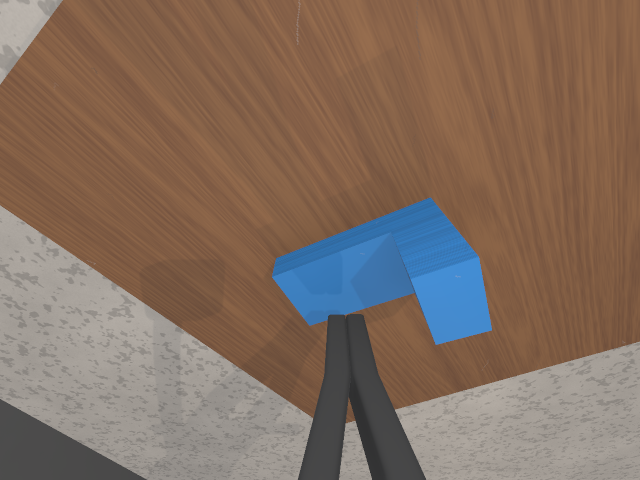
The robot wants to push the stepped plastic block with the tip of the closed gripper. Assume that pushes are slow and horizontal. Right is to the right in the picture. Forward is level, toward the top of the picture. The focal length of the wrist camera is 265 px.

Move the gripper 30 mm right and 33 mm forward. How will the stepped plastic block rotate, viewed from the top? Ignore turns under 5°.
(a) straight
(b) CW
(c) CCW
a
